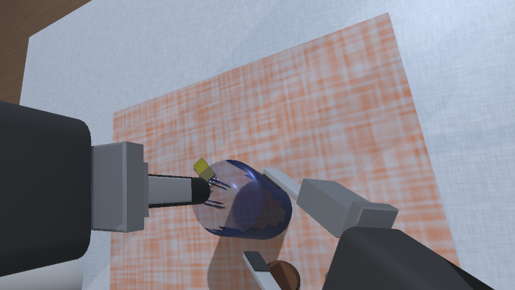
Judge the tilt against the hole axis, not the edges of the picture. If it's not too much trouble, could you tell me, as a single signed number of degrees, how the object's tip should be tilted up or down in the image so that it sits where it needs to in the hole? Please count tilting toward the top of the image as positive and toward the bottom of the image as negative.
-8°
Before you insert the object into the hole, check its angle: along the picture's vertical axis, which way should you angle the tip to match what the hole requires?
Down
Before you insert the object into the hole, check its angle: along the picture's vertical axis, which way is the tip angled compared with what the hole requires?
Up
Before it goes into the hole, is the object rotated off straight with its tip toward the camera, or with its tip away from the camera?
It's rotated with its tip away from the camera.
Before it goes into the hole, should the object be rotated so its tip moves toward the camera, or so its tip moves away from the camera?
It should be rotated so its tip moves toward the camera.
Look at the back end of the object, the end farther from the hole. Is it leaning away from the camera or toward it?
Toward it
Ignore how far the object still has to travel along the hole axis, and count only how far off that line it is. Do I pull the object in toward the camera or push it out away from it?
Push it out away from the camera, 9 mm.
